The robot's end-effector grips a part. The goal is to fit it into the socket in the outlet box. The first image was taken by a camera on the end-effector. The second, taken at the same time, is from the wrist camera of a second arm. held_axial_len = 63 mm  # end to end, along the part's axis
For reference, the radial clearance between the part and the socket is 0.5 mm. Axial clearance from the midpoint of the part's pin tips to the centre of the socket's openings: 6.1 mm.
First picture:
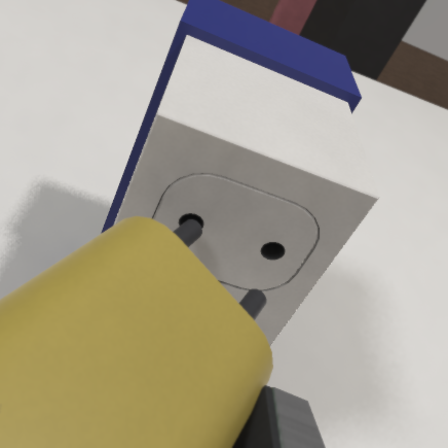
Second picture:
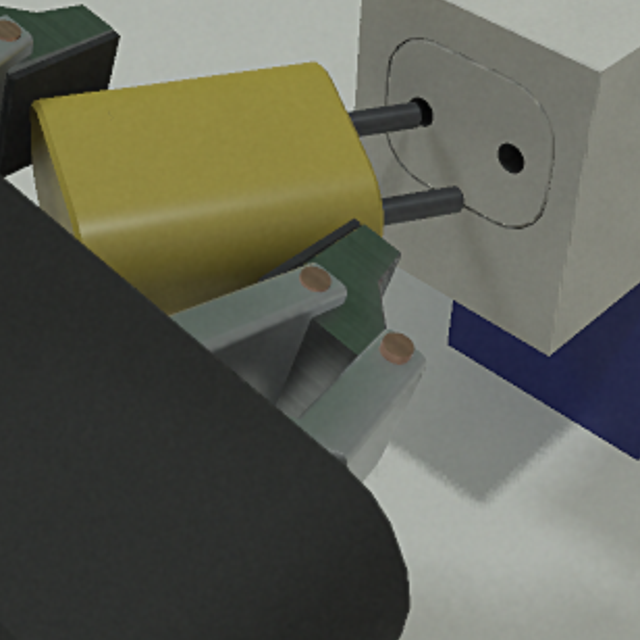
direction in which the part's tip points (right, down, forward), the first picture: [0.43, -0.28, 0.86]
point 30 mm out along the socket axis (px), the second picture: (343, 211)
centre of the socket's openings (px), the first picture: (232, 237)
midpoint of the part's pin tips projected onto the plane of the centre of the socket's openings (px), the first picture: (227, 241)
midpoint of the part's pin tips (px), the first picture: (225, 261)
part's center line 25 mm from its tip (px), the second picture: (294, 179)
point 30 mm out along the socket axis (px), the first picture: (223, 365)

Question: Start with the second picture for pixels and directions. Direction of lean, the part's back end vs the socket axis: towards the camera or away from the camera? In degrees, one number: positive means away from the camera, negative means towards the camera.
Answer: 17.6
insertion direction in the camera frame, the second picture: [0.67, -0.48, 0.56]

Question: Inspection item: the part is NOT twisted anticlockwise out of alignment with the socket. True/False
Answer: True

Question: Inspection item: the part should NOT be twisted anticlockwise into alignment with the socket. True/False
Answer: False

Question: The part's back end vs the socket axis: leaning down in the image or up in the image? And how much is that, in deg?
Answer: 21.3° up

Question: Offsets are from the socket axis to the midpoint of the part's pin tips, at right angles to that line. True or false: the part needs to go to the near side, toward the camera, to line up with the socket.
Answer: True

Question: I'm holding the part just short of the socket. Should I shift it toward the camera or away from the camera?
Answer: I should shift it toward the camera.
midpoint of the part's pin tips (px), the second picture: (438, 155)
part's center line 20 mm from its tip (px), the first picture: (170, 320)
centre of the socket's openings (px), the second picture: (465, 134)
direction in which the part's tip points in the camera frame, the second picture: [0.94, -0.19, 0.30]
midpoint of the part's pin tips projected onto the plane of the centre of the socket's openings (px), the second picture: (461, 141)
